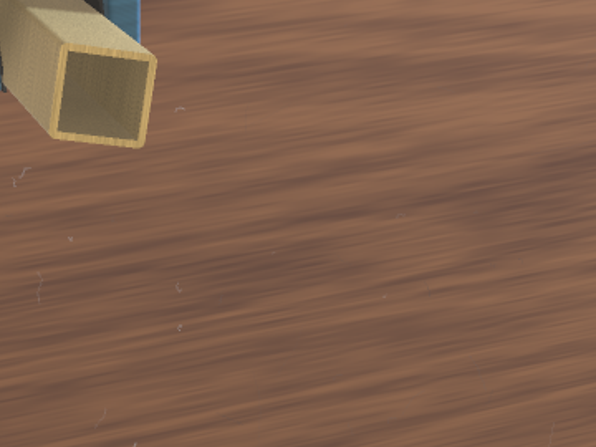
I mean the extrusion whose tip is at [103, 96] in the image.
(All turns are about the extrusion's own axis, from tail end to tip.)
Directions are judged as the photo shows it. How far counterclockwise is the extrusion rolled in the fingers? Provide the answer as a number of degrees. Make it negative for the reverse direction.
-17

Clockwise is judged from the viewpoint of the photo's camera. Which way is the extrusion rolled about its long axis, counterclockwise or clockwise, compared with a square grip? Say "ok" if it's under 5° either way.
Clockwise

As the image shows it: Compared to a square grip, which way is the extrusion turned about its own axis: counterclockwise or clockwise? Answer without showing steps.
Clockwise
